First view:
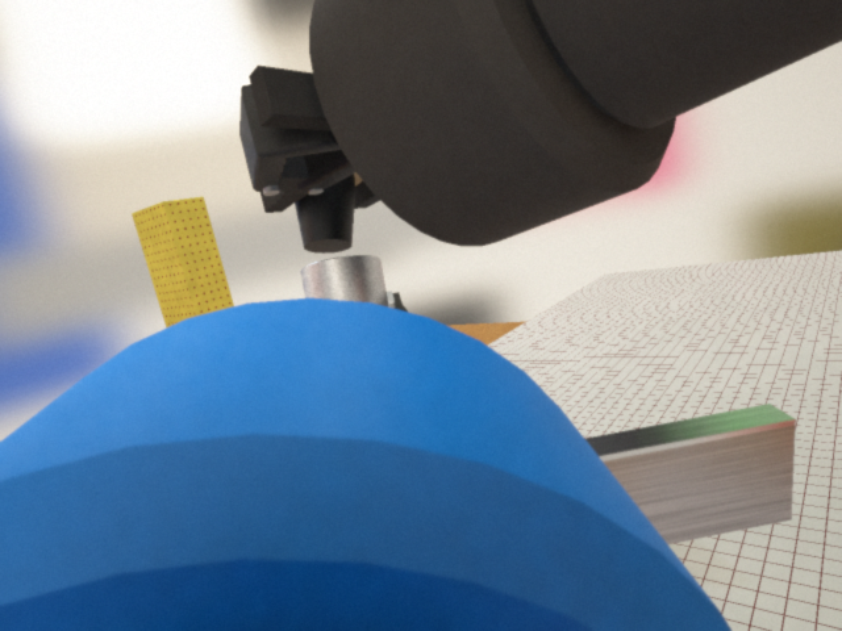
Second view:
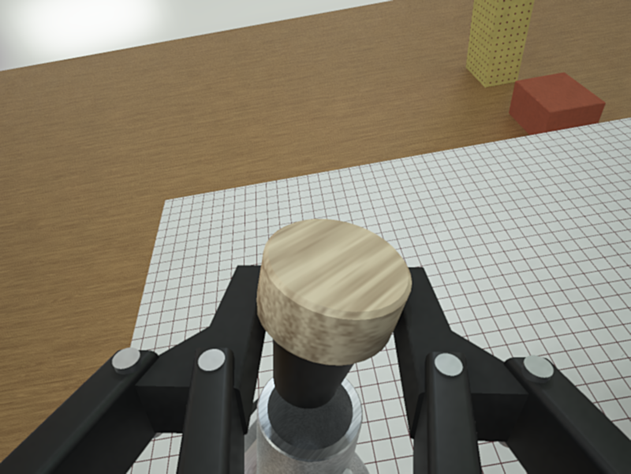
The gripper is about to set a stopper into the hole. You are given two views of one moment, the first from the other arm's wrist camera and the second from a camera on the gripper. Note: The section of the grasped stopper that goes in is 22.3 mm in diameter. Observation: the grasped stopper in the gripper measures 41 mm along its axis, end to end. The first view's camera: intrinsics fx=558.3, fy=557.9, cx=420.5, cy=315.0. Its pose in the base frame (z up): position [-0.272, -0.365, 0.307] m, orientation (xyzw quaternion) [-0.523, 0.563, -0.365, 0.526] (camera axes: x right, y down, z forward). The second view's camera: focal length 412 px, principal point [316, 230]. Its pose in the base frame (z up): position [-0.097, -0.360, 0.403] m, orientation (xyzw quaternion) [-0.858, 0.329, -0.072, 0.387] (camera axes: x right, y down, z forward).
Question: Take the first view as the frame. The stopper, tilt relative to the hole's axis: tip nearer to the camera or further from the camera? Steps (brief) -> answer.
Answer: Tip at [328, 246]
20 mm back along its center line: [324, 192]
If it were straight, that would be at [319, 192]
The difference has a component of 1.1 px further from the camera
At about 0.93 px/mm, that's 1.1 / 0.93 = 1.2 mm
Its back end leans asin(1.2 / 20) = 3° that way, so its tip points nearer to the camera
Final answer: nearer

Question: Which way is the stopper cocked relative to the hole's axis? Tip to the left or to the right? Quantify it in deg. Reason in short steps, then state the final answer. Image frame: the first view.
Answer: Tip at [328, 246]
20 mm back along its center line: [324, 192]
If it were straight, that would be at [319, 192]
The difference has a component of 5.1 px to the right
At about 2.83 px/mm, that's 5.1 / 2.83 = 1.8 mm
Its back end leans asin(1.8 / 20) = 5° that way, so its tip points to the left
Final answer: left, 5°

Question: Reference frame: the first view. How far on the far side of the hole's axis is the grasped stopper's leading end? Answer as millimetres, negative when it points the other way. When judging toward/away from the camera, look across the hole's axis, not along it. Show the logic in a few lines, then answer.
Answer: The first view: tip at [328, 246], hole at [341, 265]
The second view: tip at [305, 378], hole at [310, 406]
Let g be the gap along the axis, d the offset away from the first view's camera, and s the offset to the right in the first view
s ≈ -3.4 mm
In the first view it looks 7.1 mm out along the axis: 0.98 g - 0.2 d = 7.1
In the second view it looks 6.5 mm out along the axis: 0.54 g + 0.73 d - 0.42 s = 6.5
Solving: g = 7.5 mm, d = 1.4 mm
Final answer: 1.4

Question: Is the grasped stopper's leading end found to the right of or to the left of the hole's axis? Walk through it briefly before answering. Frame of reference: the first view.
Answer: Tip at [328, 246], hole at [341, 265]
Gap along the axis ≈ 7.5 mm
Pushed straight in, it lands at [331, 267]
Its miss has a component of 9.7 px to the left
Scale that way ≈ 2.87 px/mm
Offset = 9.7 / 2.87 = 3.4 mm
Final answer: left
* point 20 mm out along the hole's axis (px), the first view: [331, 210]
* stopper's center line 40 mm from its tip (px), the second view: [338, 261]
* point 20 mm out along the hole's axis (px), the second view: [316, 357]
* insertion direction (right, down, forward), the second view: [-0.08, 0.82, 0.56]
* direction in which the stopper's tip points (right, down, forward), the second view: [-0.19, 0.81, 0.56]
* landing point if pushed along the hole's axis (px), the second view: [303, 395]

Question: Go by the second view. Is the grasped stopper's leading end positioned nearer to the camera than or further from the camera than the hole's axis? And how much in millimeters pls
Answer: further, 2.9 mm

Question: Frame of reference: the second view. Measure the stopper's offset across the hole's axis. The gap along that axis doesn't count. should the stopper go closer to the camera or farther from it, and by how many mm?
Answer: closer to the camera, 2.9 mm

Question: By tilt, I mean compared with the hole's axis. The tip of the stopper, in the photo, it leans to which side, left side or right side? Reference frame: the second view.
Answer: left

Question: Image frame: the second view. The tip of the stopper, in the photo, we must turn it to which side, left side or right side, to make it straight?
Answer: right
